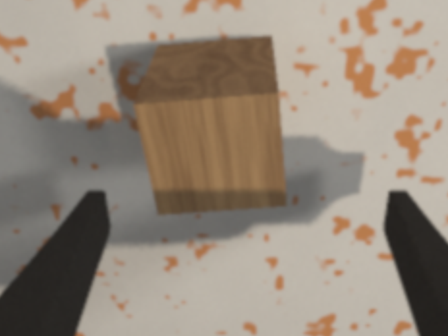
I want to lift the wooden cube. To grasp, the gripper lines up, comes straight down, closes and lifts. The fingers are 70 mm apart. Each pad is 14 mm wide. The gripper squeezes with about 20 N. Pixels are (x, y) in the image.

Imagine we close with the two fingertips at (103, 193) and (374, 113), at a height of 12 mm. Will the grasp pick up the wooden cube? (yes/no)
yes
